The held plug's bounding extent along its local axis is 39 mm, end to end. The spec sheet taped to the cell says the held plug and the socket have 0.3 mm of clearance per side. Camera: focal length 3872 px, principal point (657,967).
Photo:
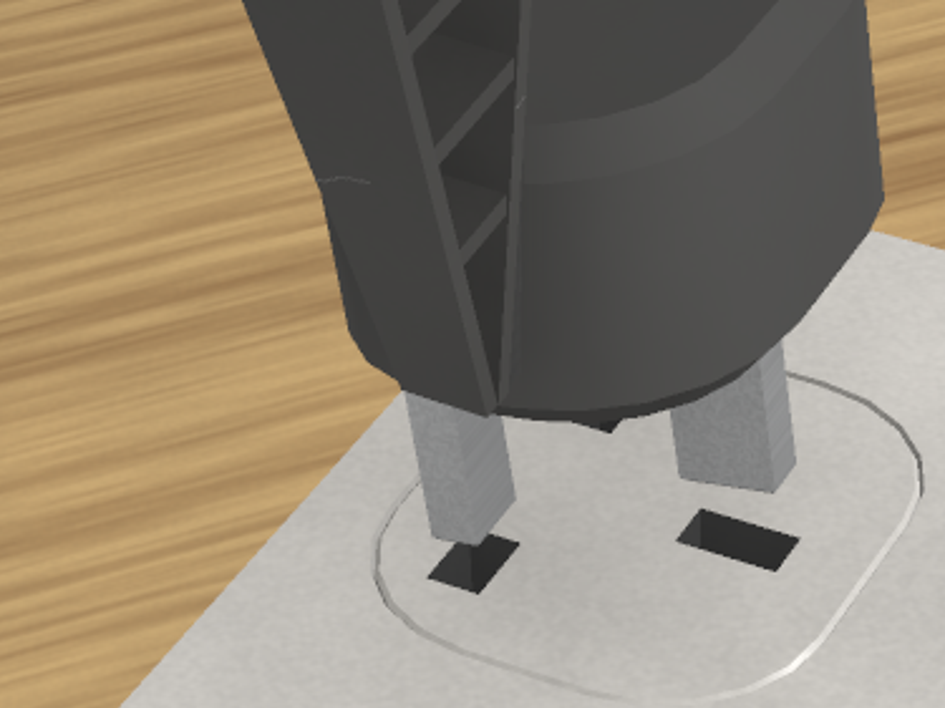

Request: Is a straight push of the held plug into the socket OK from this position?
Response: No. Swing the held plug's upper end 7° right and 5° to the near side, pivoting on its bottom. Move the held plug 1.0 mm to the near side. Then guide it straight in.
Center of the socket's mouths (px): (650,513)
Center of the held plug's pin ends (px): (649,462)
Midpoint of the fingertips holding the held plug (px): (611,196)
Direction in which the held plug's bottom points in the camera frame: [0.12, 0.76, 0.64]
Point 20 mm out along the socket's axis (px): (648,298)
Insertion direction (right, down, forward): [0.01, 0.71, 0.71]
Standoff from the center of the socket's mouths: 4.1 mm
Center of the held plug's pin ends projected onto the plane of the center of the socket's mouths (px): (649,505)
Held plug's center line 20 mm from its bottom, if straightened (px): (647,243)
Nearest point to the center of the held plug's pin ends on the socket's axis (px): (649,470)
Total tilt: 8°
